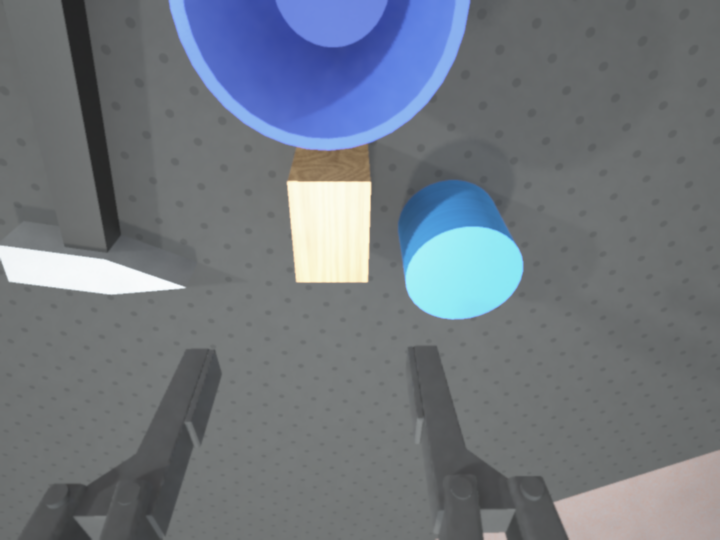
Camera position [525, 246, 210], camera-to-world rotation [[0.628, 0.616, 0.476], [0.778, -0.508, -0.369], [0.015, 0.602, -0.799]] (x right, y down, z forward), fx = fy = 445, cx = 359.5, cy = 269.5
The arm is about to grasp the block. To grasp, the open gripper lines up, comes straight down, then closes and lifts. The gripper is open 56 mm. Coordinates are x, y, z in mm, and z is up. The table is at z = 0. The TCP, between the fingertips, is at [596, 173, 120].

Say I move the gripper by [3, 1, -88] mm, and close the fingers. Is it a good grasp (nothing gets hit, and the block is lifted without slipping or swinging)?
Yes.
